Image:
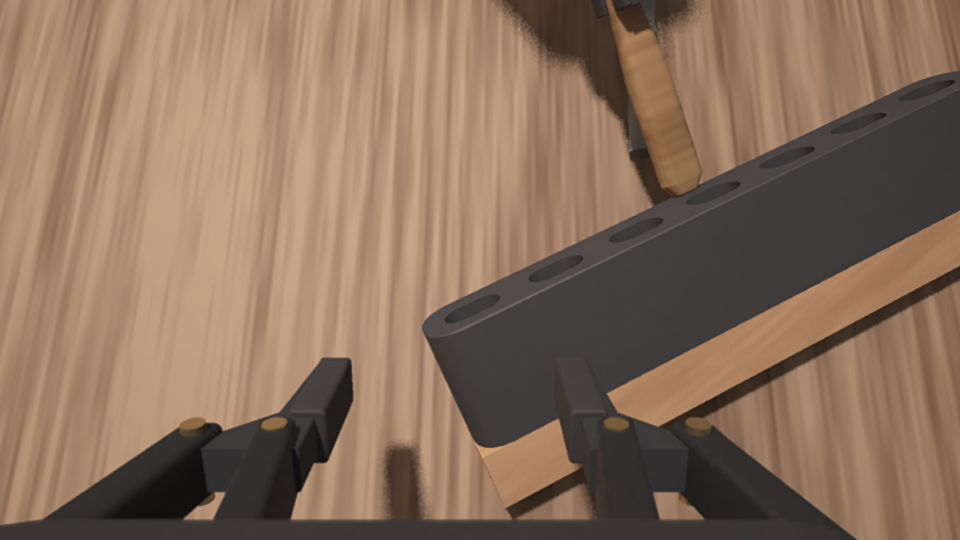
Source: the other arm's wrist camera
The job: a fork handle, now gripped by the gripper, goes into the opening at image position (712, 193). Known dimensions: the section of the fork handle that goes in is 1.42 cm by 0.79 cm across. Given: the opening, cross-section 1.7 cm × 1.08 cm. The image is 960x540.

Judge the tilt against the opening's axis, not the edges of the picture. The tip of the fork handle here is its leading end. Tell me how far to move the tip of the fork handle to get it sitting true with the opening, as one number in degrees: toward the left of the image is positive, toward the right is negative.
1.6°

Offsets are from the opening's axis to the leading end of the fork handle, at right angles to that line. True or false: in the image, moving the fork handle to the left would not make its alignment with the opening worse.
False

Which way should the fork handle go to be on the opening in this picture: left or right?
right

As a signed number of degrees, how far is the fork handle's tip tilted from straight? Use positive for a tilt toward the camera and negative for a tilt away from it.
+4.8°

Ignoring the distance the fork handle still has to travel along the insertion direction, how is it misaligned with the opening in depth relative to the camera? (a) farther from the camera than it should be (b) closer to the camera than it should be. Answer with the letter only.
a
